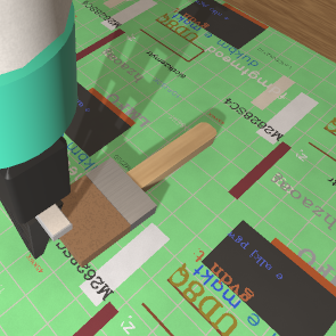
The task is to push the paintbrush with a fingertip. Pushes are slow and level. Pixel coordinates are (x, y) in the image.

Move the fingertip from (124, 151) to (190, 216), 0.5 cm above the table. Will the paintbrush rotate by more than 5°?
Yes.
